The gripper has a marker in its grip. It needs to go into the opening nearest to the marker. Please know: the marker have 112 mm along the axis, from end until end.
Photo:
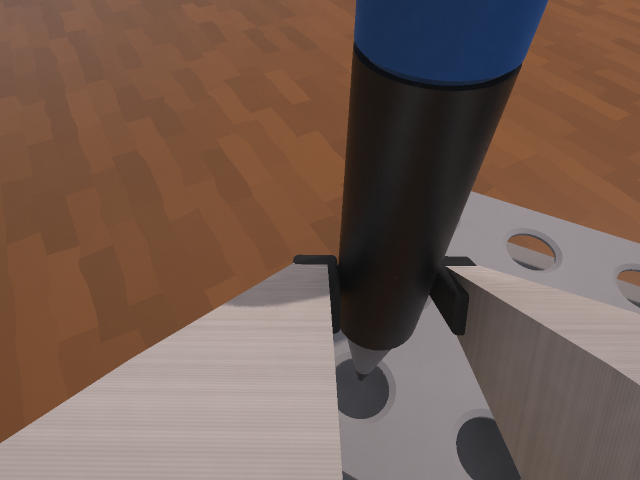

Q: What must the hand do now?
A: It's lined up and straight, so push it straight in.
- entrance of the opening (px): (359, 385)
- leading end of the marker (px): (360, 377)
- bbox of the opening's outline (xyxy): [328, 356, 389, 417]
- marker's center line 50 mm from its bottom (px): (380, 289)
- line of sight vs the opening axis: 20°
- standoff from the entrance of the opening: 6 mm
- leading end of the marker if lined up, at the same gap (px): (360, 378)
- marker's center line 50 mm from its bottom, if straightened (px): (380, 290)
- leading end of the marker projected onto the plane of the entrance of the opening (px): (359, 385)
